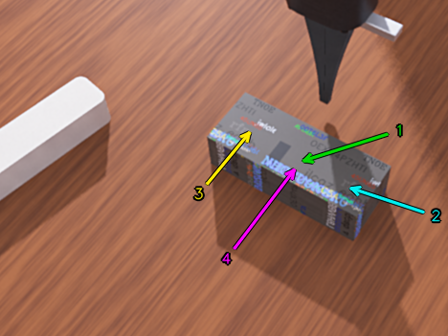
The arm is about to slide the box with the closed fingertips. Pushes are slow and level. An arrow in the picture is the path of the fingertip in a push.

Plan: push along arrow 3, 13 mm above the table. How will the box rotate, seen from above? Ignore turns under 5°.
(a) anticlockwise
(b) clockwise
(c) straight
b
